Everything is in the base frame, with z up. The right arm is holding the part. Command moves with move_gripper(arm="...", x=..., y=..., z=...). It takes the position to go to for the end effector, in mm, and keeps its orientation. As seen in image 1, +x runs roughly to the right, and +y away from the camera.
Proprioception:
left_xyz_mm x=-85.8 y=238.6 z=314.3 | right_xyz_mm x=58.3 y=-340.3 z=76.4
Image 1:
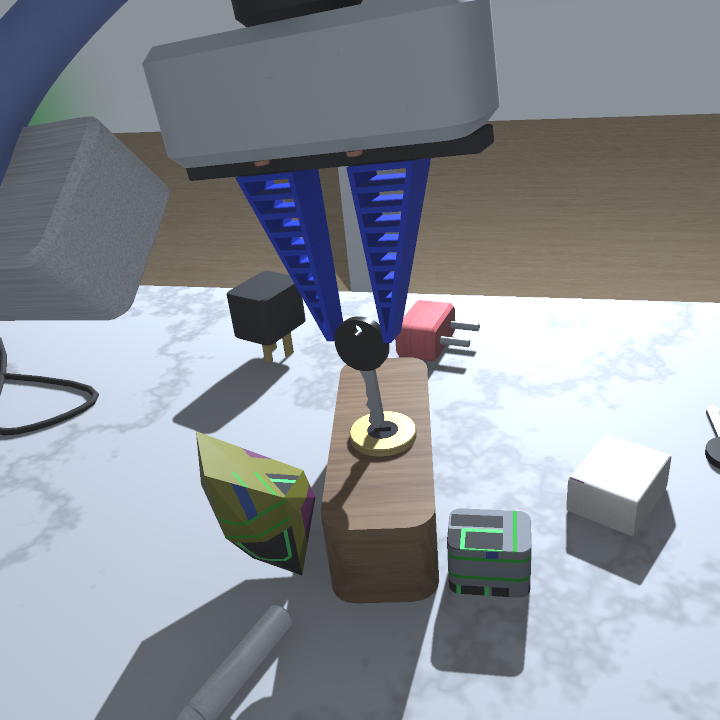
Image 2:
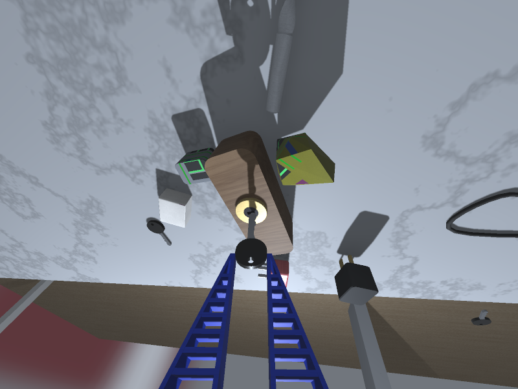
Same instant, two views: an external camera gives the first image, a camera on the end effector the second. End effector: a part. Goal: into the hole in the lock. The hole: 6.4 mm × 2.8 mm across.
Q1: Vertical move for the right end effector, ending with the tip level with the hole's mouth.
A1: move_gripper(arm="right", x=58.3, y=-340.3, z=75.0)
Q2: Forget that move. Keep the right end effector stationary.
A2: move_gripper(arm="right", x=58.3, y=-340.3, z=76.4)
